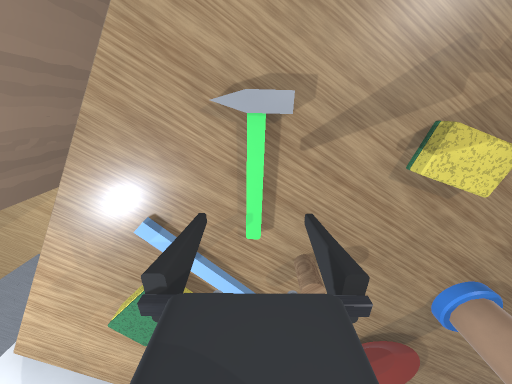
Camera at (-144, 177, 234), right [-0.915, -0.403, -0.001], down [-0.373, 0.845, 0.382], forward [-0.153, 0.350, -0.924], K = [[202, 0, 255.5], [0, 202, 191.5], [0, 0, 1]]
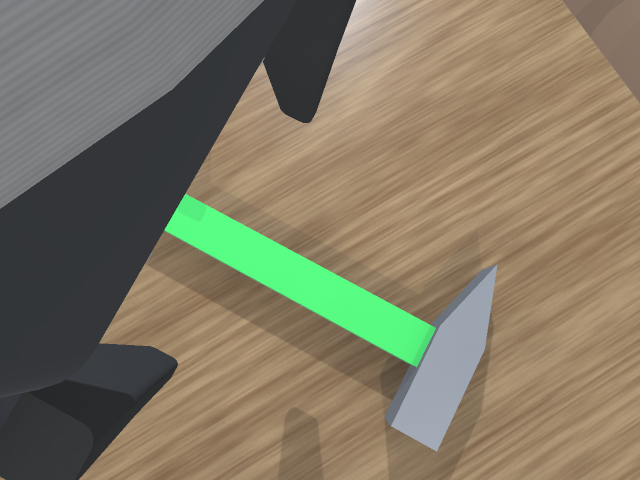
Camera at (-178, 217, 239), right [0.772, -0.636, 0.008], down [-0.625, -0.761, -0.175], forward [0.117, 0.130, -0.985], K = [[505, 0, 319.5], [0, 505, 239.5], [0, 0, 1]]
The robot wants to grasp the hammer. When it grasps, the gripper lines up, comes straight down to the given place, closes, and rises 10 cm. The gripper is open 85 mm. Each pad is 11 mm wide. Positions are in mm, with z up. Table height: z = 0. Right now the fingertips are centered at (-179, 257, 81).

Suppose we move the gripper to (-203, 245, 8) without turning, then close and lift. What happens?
It swings in the fingers, since they grip too far from its center of mass.

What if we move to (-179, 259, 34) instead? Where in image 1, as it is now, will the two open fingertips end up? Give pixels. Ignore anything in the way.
(216, 197) and (294, 197)

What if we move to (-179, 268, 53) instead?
(209, 212) and (293, 213)
